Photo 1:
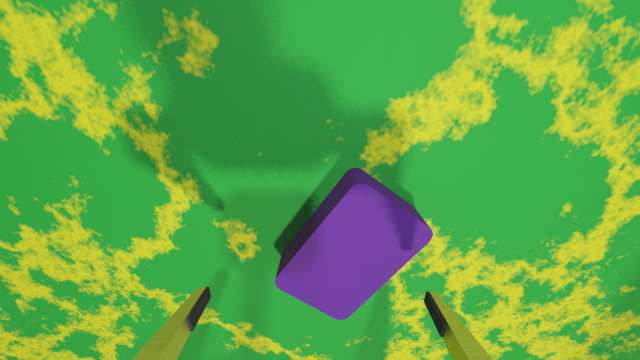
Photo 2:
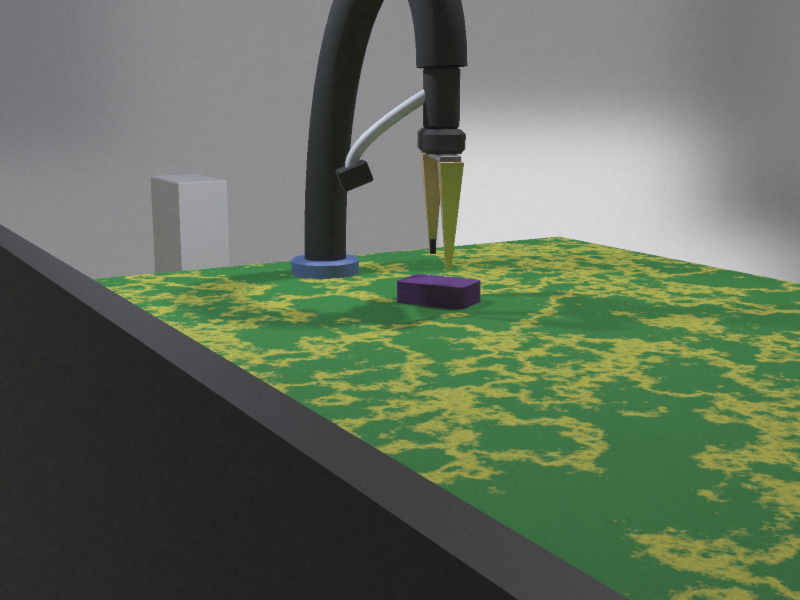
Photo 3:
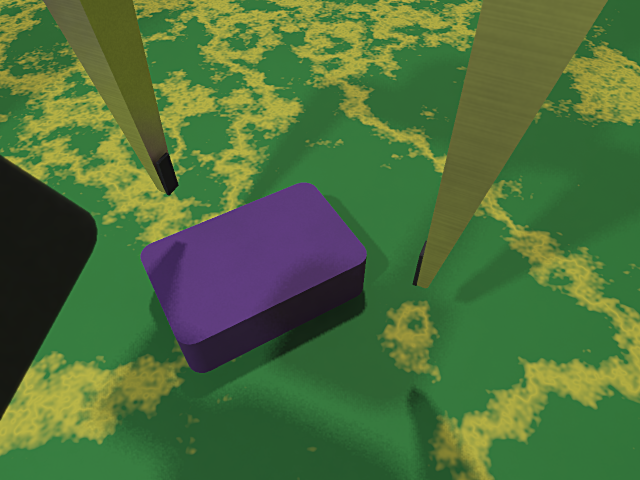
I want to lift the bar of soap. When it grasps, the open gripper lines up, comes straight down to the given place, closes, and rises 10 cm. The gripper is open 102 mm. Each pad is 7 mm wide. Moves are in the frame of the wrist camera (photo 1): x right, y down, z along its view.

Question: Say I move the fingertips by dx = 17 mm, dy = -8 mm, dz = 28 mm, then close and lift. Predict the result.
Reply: It's held firmly, and lifts cleanly.

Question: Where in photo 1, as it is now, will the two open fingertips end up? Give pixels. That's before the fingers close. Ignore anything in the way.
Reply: [261, 256] and [433, 259]

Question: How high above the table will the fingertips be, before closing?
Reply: 22 mm

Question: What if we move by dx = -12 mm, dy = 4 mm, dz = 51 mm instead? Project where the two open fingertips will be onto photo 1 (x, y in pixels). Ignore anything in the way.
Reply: [228, 261] and [374, 264]
